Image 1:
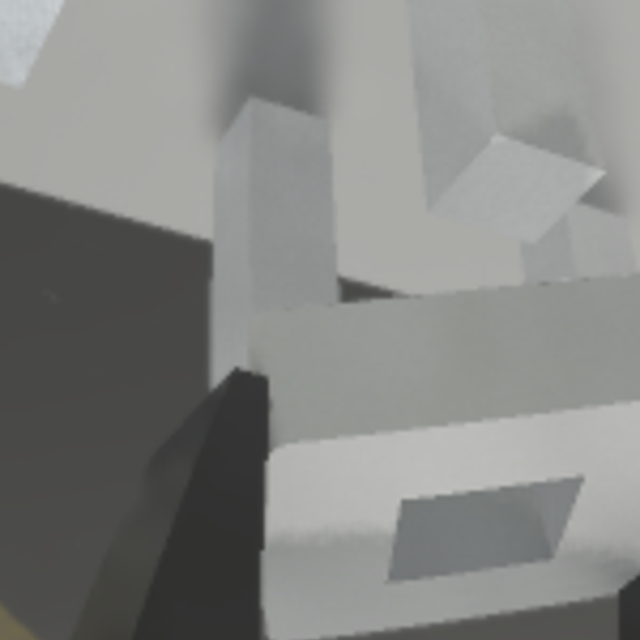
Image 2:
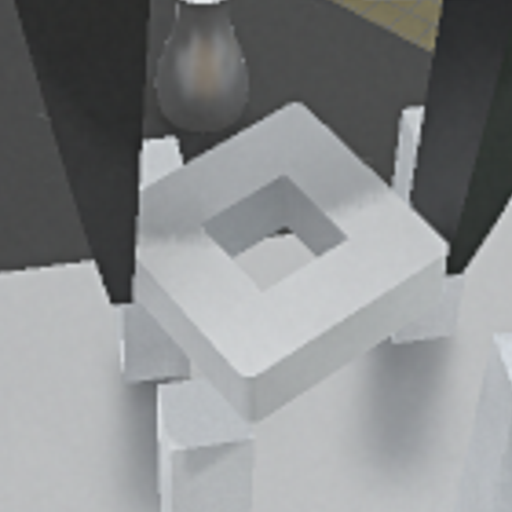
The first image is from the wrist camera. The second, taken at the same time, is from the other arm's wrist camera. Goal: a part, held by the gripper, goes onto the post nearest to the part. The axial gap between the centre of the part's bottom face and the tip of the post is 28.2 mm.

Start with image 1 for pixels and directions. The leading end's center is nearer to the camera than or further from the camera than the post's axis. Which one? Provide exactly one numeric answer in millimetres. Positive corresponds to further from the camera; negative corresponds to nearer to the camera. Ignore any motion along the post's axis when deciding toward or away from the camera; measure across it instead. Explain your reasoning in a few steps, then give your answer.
Image 1: leading end at (452, 411), post at (516, 191)
Image 2: leading end at (276, 282), post at (204, 411)
Let g be the gap along the axis, d the offset away from image 1's camera, and s the offset to the right in image 1
s ≈ -8.7 mm
In image 1 it looks 18.1 mm out along the axis: 0.78 g + 0.62 d + 0.02 s = 18.1
In image 2 it looks 10.4 mm across the axis (right is positive): -0.74 d - 0.67 s = 10.4
Solving: g = 28.3 mm, d = -6.2 mm
=> -6.2
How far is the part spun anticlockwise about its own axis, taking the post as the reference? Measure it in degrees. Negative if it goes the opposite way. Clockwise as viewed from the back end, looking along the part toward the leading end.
24
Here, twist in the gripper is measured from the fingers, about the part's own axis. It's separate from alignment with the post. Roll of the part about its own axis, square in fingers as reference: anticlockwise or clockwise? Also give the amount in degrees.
anticlockwise, 25 degrees
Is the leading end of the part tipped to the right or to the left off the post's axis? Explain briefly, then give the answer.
Leading end at (452, 411)
10 mm back along its center line: (477, 511)
If it were straight, that would be at (463, 514)
The difference has a component of 14.3 px to the right
At about 12.0 px/mm, that's 14.3 / 12.0 = 1.2 mm
Its back end leans asin(1.2 / 10) = 7° that way, so its leading end points to the left
=> left
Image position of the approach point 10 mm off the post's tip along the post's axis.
(528, 270)
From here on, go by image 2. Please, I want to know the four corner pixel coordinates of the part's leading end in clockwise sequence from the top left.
(107, 265), (299, 152), (448, 299), (250, 428)
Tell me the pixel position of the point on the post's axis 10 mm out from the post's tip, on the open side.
(205, 372)
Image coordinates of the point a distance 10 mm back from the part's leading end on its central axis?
(274, 240)
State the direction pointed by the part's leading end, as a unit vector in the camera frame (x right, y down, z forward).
[0.02, 0.56, 0.83]
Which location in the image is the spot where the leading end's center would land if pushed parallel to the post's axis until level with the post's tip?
(269, 400)
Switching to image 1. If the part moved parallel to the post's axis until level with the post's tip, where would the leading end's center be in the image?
(426, 164)
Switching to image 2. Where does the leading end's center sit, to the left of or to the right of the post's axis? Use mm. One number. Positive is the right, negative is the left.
10.3
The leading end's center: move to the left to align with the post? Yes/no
yes
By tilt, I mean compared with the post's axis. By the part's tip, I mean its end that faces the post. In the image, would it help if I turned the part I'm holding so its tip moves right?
No
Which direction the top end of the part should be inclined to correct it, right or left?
It should be inclined to the right.
